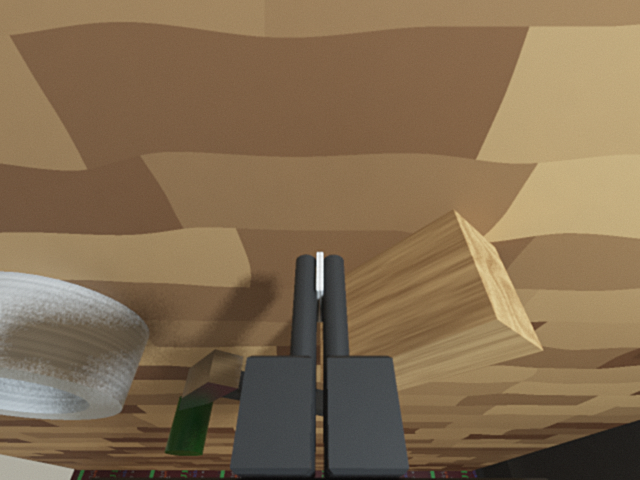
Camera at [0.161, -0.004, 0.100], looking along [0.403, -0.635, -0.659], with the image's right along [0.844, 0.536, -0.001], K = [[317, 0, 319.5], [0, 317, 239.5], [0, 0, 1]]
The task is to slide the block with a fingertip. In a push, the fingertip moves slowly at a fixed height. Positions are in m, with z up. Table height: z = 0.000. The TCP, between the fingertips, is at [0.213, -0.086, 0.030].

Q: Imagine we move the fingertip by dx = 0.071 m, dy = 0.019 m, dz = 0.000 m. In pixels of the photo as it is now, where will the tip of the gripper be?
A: [483, 301]

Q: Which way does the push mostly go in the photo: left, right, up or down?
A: right

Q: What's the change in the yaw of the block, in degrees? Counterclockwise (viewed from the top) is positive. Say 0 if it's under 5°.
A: -42
